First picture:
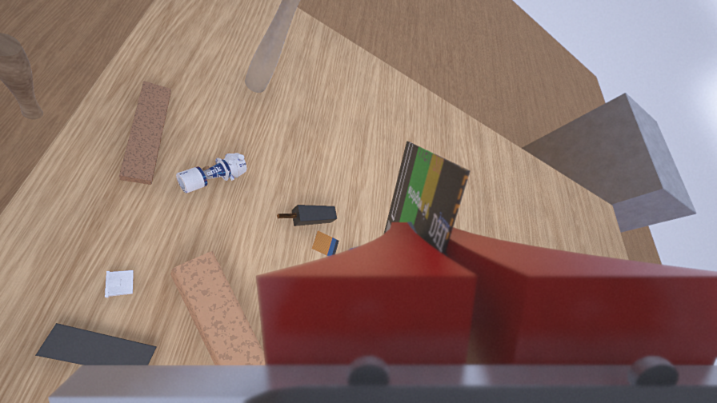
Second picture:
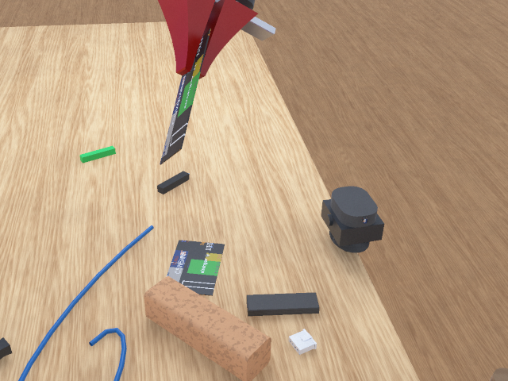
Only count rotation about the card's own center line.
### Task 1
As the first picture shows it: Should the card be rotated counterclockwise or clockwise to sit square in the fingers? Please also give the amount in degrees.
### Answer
Counterclockwise, 12°

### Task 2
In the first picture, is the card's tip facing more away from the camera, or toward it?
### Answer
Away

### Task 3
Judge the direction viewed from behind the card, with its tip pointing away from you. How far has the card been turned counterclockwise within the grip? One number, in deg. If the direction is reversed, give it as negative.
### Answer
-12

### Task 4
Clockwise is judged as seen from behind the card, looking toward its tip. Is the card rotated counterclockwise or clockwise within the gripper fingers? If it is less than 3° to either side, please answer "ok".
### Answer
Clockwise
